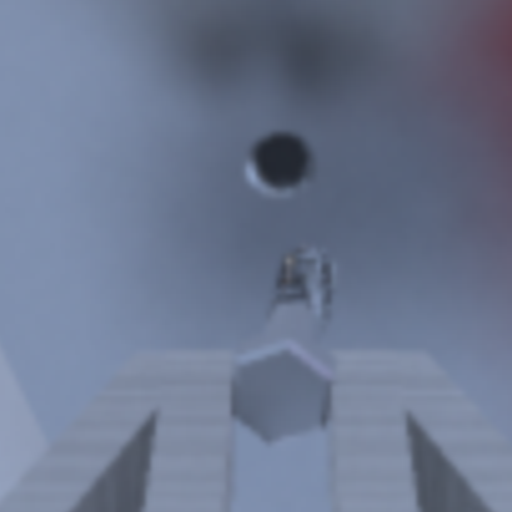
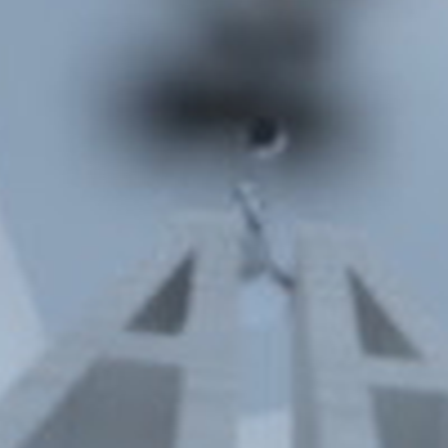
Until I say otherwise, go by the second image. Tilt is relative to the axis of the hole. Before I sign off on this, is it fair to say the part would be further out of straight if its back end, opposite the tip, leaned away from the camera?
Yes
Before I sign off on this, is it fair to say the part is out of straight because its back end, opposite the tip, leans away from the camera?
Yes
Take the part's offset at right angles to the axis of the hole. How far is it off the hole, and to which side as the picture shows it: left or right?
1.4 mm to the left
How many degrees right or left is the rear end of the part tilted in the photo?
4.6° right.
